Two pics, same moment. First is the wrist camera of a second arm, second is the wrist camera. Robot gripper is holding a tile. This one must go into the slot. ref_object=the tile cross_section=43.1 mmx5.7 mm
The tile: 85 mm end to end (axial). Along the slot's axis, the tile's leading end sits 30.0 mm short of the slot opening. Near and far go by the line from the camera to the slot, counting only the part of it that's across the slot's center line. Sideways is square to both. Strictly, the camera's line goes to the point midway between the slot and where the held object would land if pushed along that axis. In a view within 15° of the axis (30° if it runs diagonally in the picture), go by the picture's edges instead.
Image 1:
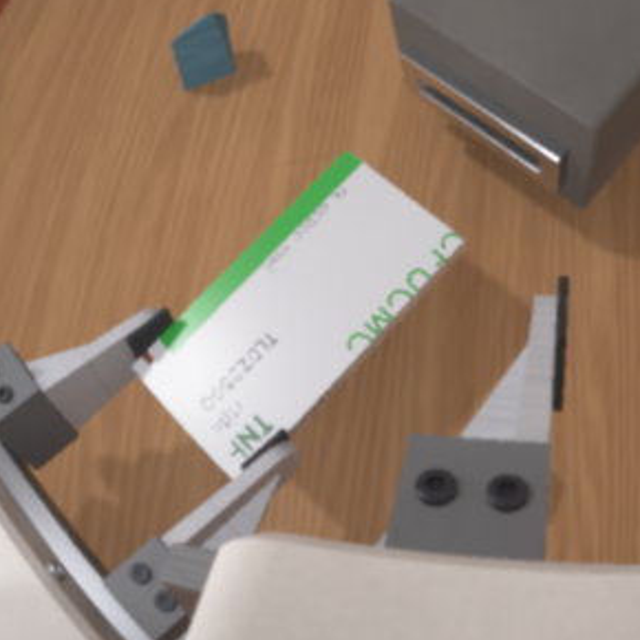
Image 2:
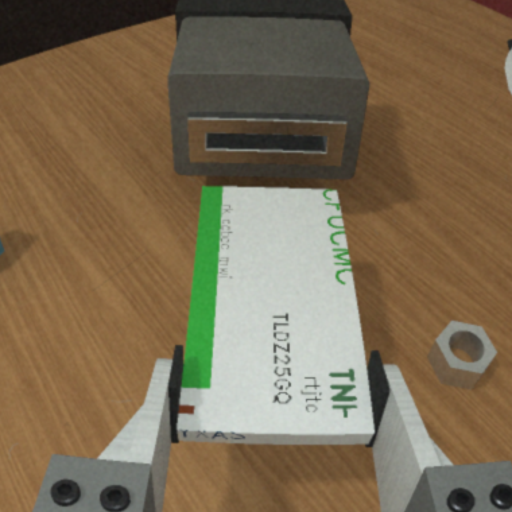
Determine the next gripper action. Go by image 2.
It's lined up and straight, so push it straight in.
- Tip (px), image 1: [404, 197]
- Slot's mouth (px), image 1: [476, 123]
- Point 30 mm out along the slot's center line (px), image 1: [404, 197]
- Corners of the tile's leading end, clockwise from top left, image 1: [347, 149], [464, 239], [466, 247], [351, 159]
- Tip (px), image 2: [269, 194]
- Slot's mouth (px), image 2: [266, 142]
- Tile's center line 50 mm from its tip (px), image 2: [274, 316]
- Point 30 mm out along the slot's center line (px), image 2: [269, 194]
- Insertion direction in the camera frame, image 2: [0.08, -0.70, 0.71]
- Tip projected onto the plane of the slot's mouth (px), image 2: [266, 142]
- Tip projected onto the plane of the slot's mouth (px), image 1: [476, 123]
